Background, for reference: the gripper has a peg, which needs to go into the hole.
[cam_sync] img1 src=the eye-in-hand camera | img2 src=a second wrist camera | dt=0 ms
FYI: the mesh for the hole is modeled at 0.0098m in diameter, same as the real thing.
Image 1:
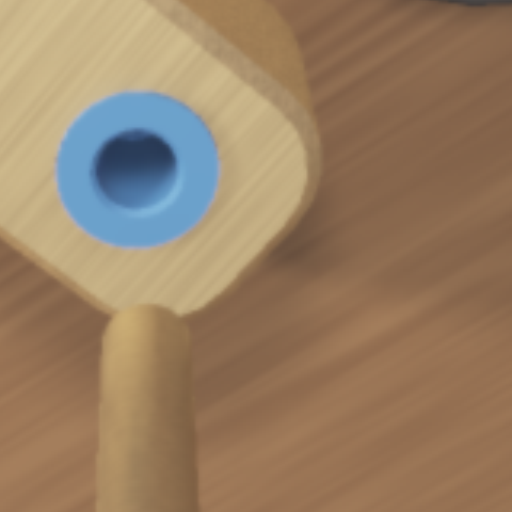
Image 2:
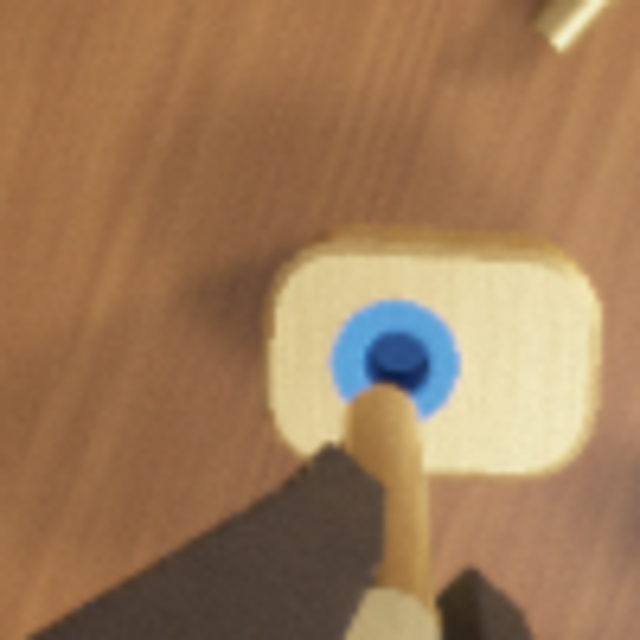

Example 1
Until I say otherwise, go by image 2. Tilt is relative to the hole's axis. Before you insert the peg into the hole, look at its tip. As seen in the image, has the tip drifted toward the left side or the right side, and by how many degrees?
The left side, 3 degrees
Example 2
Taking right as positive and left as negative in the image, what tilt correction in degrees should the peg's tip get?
3°
